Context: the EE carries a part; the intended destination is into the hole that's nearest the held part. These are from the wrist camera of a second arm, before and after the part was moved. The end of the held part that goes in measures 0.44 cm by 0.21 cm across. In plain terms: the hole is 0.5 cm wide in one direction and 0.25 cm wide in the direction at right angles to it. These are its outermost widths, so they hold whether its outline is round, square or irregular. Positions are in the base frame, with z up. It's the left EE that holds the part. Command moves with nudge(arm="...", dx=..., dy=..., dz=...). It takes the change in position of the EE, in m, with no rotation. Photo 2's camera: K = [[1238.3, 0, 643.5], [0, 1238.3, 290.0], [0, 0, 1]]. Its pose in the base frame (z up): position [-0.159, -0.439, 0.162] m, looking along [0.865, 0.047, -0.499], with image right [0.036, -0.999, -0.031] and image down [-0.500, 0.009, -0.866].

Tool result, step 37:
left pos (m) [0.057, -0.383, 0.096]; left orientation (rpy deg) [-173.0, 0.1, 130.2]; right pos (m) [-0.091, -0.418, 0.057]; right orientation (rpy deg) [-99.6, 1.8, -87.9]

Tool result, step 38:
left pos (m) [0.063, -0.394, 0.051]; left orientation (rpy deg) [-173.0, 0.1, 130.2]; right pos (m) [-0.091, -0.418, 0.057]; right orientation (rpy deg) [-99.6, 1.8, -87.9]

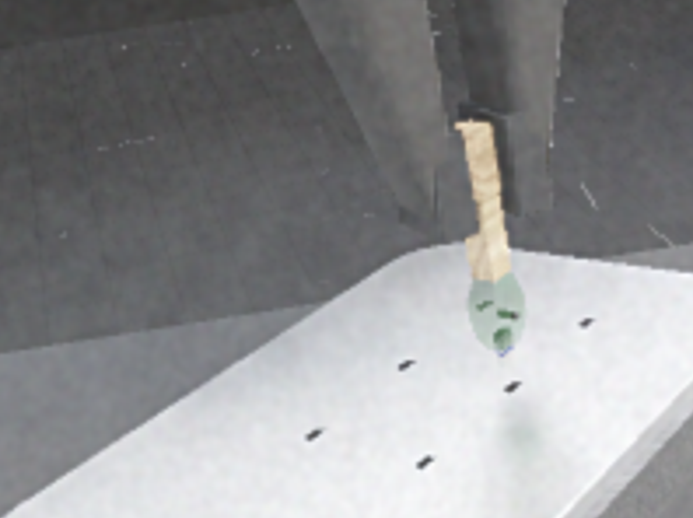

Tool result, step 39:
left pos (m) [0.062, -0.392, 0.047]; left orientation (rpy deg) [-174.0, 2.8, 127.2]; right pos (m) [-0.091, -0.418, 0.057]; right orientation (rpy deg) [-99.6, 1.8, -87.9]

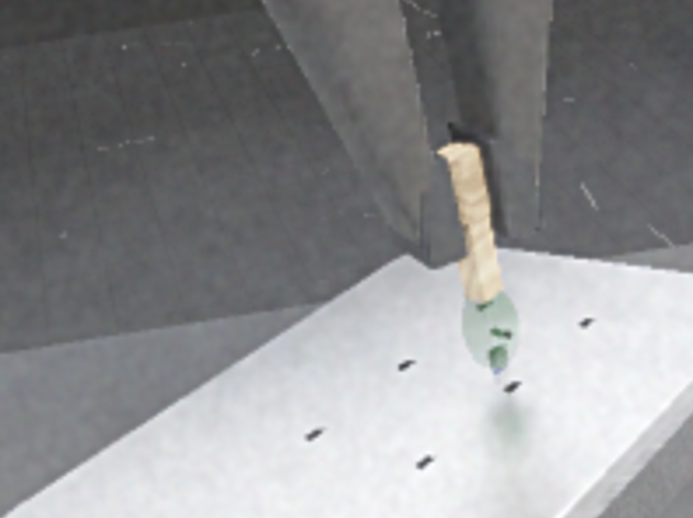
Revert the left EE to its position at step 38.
nudge(arm="left", dx=0.001, dy=-0.002, dz=0.004)
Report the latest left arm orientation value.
[-174.0, 2.8, 127.2]
